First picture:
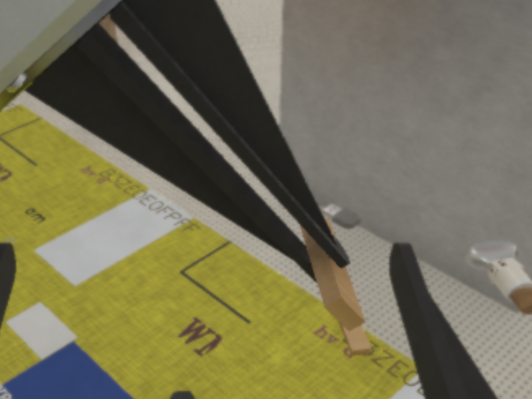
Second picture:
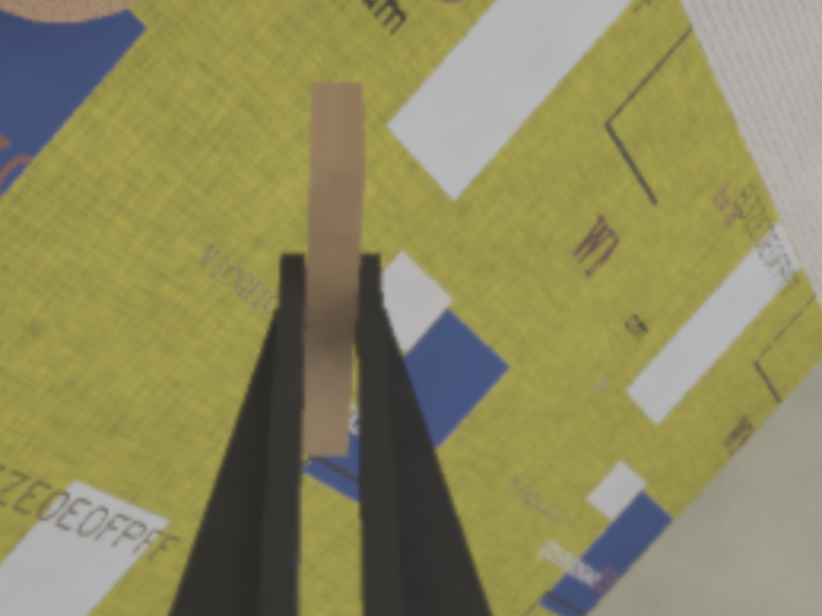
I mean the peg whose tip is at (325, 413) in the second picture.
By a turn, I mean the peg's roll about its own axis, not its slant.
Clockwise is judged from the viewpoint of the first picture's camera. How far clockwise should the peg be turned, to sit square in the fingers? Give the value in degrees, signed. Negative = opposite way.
0
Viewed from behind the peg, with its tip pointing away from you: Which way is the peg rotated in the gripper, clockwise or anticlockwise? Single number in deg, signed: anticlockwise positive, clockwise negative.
0
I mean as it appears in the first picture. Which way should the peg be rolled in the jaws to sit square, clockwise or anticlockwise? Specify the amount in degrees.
0°
